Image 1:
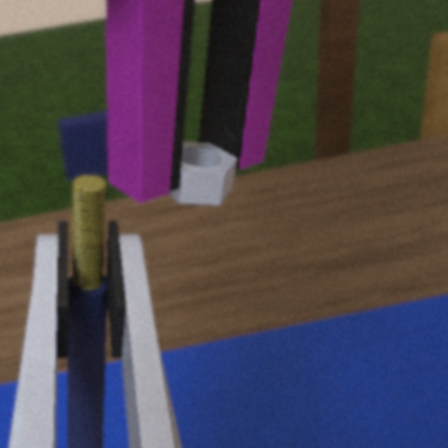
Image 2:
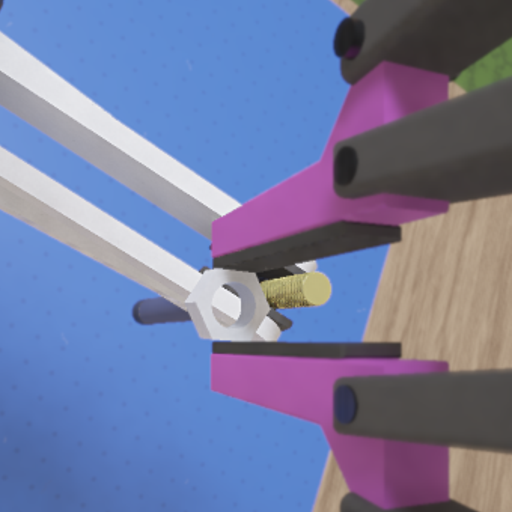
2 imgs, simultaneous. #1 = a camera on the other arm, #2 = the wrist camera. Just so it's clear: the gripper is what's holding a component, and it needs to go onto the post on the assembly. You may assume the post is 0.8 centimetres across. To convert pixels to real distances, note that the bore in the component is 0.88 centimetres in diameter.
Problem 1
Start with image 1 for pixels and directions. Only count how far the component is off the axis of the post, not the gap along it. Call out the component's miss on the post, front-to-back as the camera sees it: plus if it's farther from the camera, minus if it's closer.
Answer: -18 mm

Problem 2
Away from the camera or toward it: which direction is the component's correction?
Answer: Away from the camera.
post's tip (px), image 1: (89, 182)
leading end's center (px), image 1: (192, 188)
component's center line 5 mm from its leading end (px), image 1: (196, 164)
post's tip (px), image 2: (317, 288)
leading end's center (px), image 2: (220, 306)
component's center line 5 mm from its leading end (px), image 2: (230, 305)
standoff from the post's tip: 10 mm
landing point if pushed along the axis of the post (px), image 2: (200, 308)
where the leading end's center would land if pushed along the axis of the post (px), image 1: (188, 233)

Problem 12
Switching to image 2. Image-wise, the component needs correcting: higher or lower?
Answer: Higher

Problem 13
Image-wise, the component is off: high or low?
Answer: Low

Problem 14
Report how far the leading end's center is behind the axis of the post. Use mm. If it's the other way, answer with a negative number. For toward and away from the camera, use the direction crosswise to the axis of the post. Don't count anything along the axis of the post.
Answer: -29
